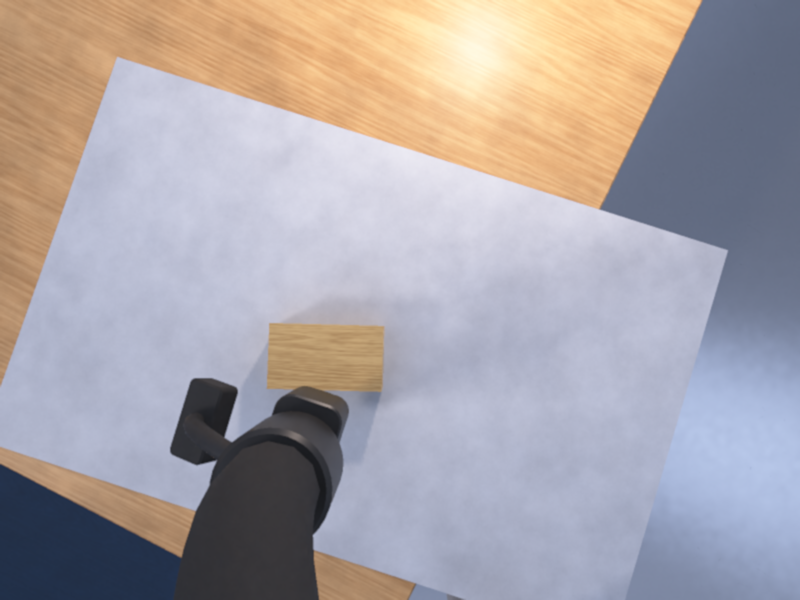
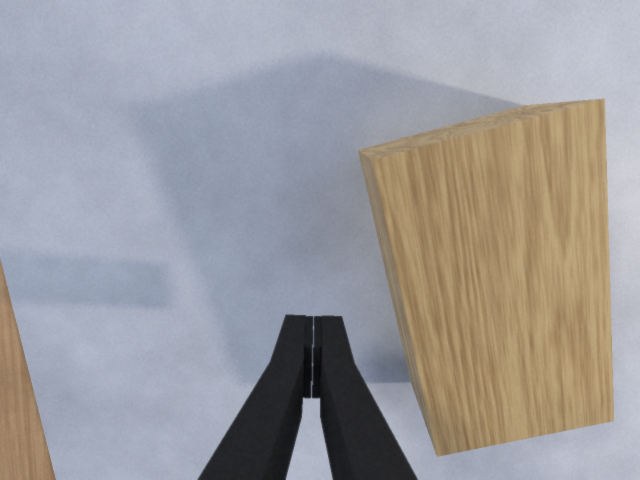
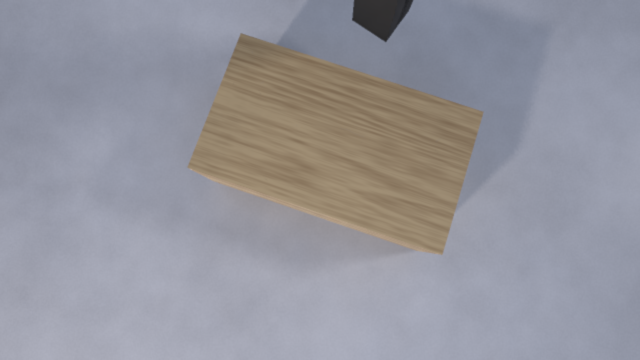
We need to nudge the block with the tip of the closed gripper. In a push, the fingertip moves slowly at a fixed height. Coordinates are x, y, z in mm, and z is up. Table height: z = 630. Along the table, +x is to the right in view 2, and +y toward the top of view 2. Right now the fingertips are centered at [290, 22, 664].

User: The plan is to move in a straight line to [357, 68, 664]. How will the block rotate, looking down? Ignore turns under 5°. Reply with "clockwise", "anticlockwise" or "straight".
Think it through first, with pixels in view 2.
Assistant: The push goes from [313, 339] to [527, 211].
In view 2, it goes mostly right.
The center of mass is at [480, 280]. Projected to the push's height, it's at [498, 296].
The push's line passes above the center of mass.
Pushing right, above the center of mass, turns it clockwise.
Answer: clockwise
